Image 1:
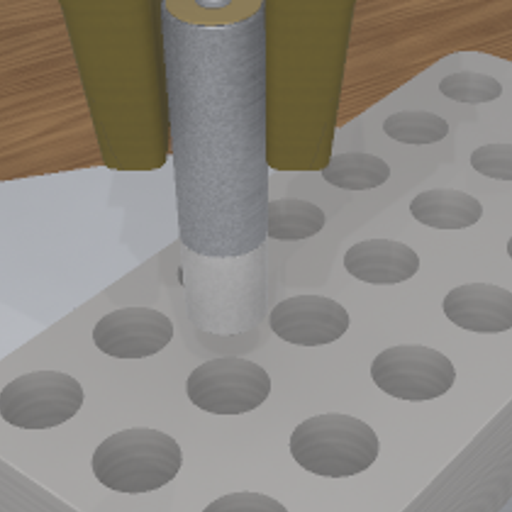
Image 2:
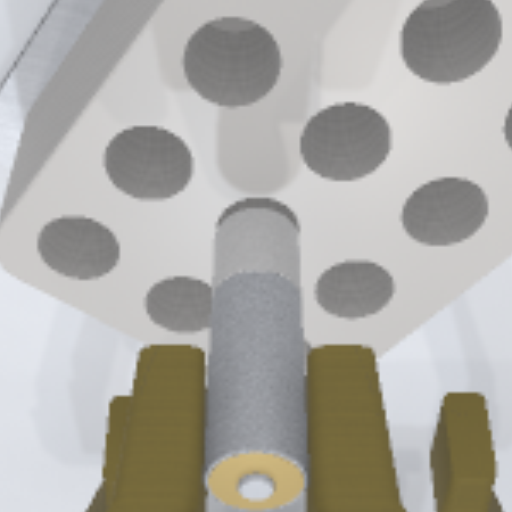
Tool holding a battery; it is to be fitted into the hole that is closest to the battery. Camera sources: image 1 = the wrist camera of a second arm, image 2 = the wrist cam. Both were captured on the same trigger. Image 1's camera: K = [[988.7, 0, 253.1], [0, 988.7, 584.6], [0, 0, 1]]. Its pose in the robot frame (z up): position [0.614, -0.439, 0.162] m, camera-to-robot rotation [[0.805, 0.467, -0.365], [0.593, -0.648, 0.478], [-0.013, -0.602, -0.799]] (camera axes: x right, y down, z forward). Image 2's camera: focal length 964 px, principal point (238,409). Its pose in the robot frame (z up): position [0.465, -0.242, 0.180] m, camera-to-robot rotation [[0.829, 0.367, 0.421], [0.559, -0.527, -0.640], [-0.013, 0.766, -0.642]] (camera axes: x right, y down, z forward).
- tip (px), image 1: (226,310)
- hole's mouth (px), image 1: (228,385)
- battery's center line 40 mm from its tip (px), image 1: (216,77)
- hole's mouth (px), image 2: (257,231)
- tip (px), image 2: (256,240)
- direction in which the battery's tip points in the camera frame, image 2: [0.01, -0.77, 0.64]
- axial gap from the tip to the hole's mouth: 10.9 mm
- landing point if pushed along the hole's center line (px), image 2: (256,199)
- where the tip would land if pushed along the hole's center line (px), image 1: (228,359)

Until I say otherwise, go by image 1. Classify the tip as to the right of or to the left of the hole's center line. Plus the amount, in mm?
right, 0.3 mm

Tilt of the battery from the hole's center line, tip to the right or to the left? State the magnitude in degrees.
0°

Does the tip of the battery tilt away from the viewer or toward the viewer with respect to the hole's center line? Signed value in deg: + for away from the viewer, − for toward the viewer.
0

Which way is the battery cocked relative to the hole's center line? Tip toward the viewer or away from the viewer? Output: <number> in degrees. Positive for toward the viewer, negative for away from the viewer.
0

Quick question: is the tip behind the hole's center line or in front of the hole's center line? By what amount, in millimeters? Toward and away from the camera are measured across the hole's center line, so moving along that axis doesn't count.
behind, 7.0 mm

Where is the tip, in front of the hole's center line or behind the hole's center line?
behind
